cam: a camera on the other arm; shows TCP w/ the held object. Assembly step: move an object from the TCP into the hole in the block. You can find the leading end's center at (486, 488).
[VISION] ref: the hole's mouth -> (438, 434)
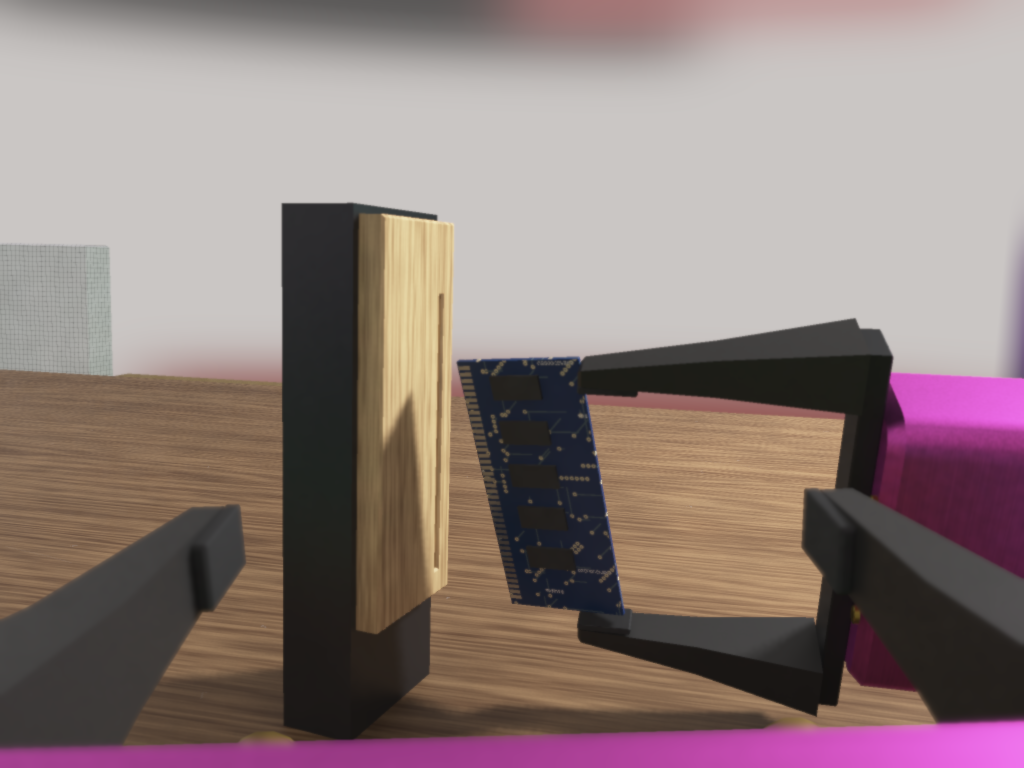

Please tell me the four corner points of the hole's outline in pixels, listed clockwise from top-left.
(439, 301), (442, 300), (438, 563), (435, 565)

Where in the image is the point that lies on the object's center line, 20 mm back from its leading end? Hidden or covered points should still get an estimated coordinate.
(547, 490)

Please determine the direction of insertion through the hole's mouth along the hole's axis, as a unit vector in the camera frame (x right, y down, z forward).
[-0.93, -0.07, 0.37]

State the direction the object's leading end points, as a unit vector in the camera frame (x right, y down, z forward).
[-0.90, 0.01, 0.44]

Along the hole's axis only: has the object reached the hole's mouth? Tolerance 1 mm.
No

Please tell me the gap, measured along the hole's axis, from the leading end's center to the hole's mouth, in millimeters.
14.4 mm

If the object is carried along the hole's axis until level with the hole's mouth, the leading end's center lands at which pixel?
(443, 482)

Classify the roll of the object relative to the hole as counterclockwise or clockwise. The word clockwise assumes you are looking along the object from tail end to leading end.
Counterclockwise

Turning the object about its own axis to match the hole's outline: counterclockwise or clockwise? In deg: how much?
Clockwise, 18°

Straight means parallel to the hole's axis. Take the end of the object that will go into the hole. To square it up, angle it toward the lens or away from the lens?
Toward the lens

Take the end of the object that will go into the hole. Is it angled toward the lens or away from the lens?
Away from the lens

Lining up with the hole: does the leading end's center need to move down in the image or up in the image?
Up

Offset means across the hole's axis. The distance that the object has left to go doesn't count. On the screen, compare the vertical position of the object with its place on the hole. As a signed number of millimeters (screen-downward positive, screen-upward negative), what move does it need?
-14.1 mm

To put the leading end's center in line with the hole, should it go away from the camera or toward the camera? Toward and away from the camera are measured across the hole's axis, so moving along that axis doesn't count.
Toward

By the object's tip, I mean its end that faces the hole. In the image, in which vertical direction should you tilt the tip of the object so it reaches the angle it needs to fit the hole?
Up

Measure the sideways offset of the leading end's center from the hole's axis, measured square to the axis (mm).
15.8 mm
